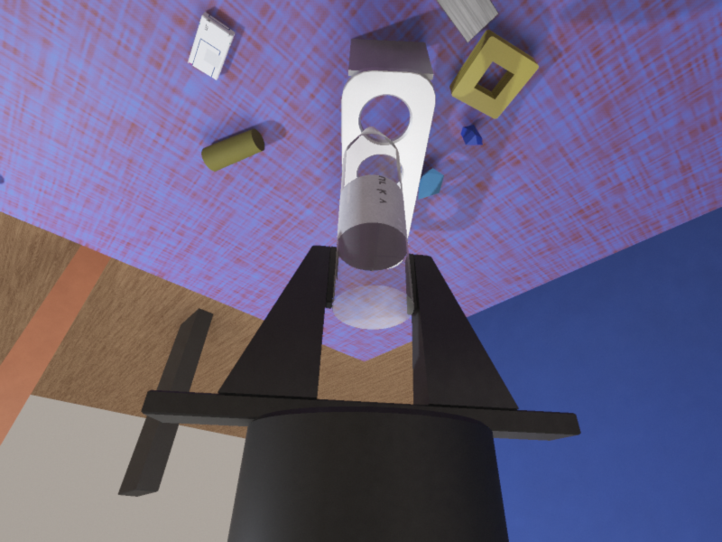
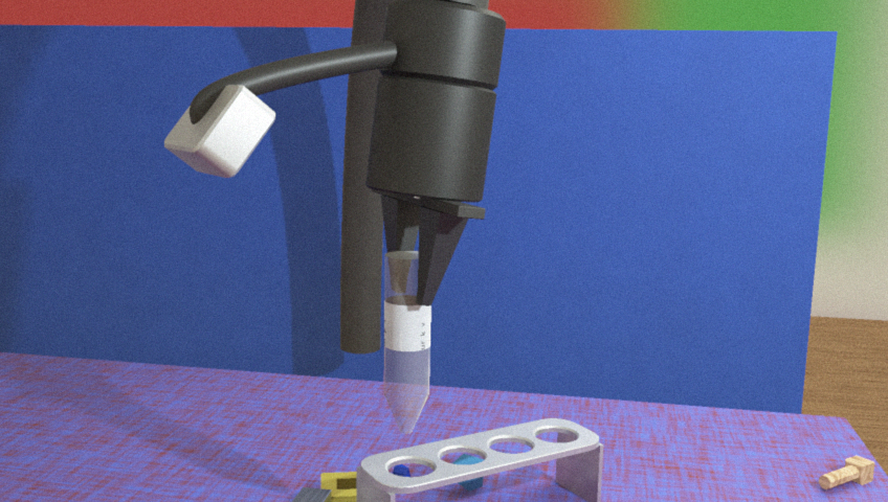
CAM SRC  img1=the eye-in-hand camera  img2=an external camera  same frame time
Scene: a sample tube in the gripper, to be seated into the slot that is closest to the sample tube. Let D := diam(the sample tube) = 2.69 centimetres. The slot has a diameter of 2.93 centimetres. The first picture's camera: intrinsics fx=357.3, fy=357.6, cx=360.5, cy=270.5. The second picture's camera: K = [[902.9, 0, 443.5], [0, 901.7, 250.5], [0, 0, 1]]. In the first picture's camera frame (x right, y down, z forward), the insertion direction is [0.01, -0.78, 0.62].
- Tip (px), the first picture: (371, 132)
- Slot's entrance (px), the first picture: (385, 121)
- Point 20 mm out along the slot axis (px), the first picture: (386, 140)
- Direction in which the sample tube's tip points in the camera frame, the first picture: [0.01, -0.78, 0.62]
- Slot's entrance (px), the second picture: (410, 466)
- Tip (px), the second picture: (406, 431)
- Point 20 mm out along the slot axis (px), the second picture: (411, 435)
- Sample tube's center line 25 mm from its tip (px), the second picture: (406, 391)
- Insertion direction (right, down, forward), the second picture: [-0.02, 0.98, 0.18]
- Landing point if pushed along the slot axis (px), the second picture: (405, 474)
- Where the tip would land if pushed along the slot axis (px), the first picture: (370, 106)

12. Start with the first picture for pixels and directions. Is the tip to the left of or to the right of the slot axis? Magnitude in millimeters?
8 mm left

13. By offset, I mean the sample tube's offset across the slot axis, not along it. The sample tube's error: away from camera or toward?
Toward the camera.

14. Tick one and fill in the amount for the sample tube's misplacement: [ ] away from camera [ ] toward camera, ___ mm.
Toward camera, 10 mm

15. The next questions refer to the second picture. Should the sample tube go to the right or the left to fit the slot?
It should go to the right.
